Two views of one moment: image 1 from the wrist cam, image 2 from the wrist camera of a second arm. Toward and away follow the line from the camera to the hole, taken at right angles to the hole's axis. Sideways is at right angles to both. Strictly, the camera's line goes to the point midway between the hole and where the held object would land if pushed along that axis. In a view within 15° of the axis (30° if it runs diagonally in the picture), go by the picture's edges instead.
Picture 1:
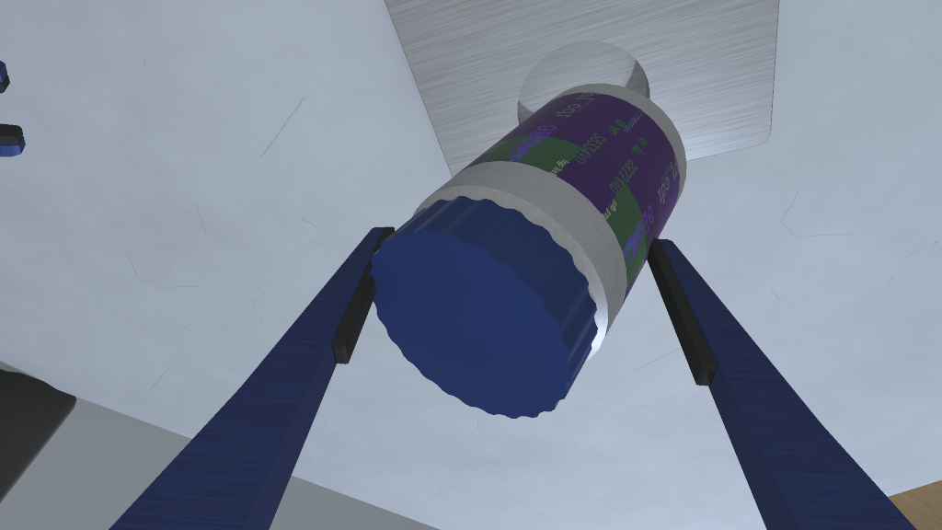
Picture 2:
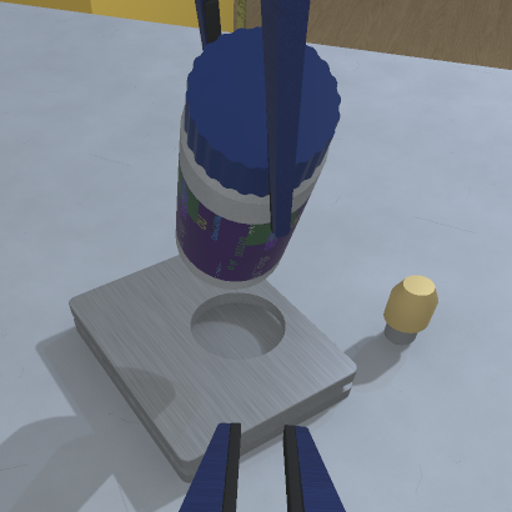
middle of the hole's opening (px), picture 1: (582, 108)
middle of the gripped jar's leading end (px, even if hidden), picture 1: (602, 162)
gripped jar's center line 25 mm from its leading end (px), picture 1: (568, 203)
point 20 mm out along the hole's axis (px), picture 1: (587, 133)
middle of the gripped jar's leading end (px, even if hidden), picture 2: (230, 239)
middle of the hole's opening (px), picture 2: (237, 324)
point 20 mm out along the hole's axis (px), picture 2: (239, 292)
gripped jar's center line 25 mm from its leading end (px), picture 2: (238, 204)
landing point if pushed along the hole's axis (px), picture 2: (228, 325)
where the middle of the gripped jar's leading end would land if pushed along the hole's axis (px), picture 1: (586, 95)
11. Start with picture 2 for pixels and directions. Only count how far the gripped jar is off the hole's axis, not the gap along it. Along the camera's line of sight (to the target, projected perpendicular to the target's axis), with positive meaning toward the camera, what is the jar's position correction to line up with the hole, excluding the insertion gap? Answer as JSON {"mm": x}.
{"mm": -1}
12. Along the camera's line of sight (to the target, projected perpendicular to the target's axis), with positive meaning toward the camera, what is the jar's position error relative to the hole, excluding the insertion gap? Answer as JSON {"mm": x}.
{"mm": 1}
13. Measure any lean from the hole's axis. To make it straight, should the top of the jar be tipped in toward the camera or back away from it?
It should be tipped 26 degrees back away from the camera.
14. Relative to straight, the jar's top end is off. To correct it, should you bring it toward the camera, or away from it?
away
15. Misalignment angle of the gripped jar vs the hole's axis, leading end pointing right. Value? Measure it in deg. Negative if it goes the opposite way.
-7
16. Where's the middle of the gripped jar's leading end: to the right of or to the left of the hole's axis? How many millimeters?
left, 5 mm
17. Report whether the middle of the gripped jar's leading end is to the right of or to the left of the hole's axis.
left
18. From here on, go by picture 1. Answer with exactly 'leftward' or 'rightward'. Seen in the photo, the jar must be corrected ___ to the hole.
leftward
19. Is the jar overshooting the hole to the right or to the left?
right
